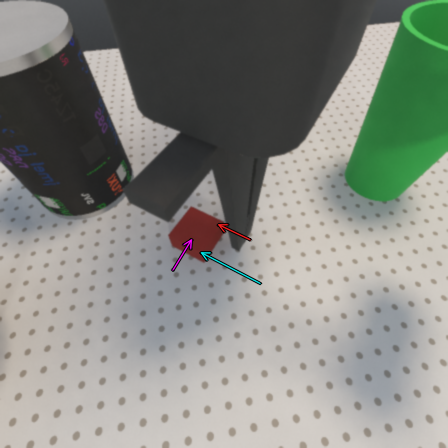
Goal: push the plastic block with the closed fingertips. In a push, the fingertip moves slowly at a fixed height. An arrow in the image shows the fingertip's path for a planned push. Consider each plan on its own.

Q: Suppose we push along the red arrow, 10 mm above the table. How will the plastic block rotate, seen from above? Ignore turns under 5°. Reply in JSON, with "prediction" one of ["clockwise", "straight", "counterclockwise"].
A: {"prediction": "counterclockwise"}

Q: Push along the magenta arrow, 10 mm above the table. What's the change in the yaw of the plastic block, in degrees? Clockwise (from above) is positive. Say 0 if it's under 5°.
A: 0
